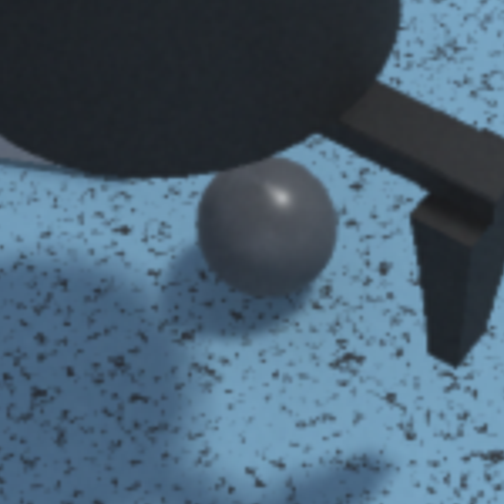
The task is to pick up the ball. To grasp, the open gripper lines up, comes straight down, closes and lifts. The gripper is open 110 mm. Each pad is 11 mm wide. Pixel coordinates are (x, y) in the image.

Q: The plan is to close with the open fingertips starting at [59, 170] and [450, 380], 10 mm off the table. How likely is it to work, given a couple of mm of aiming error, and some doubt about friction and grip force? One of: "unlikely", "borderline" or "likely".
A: likely
